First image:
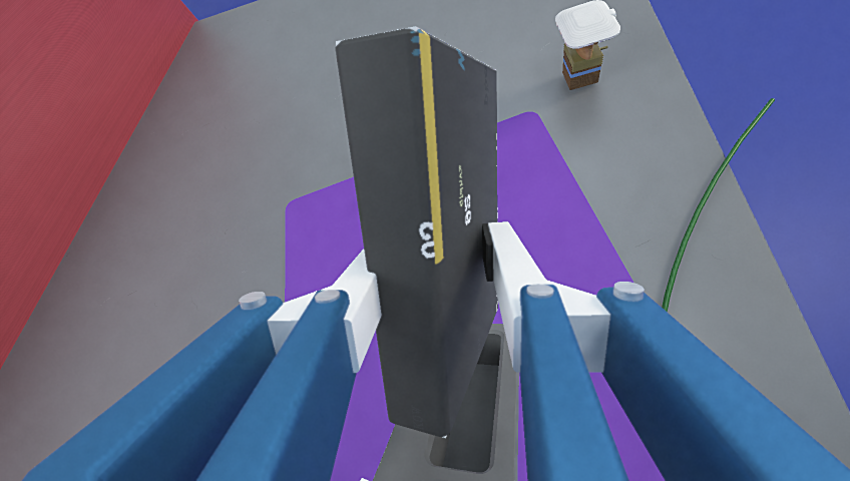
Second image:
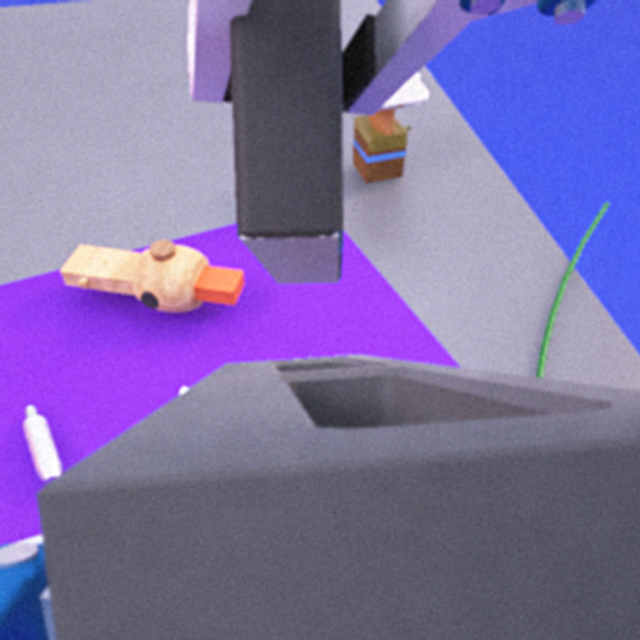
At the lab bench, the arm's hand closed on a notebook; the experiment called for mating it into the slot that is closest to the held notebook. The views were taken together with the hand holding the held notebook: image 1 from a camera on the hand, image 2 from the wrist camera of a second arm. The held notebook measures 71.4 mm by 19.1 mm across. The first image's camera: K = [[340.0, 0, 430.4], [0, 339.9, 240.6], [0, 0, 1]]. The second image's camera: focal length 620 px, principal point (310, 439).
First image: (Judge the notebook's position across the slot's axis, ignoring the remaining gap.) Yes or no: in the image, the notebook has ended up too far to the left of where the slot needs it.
Yes
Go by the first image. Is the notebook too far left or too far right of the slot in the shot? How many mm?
Left, 5.6 mm
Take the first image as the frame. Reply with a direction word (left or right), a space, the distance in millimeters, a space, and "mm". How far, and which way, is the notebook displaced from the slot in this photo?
left 5.6 mm
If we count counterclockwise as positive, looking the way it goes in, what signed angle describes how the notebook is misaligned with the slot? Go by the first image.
-7.2°
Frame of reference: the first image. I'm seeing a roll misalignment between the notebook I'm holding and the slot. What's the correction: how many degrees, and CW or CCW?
7.2° CCW
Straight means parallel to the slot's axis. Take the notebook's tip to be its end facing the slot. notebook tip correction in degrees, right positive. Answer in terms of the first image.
2.8
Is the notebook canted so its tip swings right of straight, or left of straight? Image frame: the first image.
Left
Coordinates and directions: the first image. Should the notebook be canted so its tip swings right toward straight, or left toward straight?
Right
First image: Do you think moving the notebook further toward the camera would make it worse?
Yes
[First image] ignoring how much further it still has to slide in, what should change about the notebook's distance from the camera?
make it farther
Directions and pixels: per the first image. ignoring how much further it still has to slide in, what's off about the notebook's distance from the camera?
it's too close
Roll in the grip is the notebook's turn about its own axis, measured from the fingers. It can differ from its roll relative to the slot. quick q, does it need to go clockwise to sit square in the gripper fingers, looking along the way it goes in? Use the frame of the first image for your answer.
no
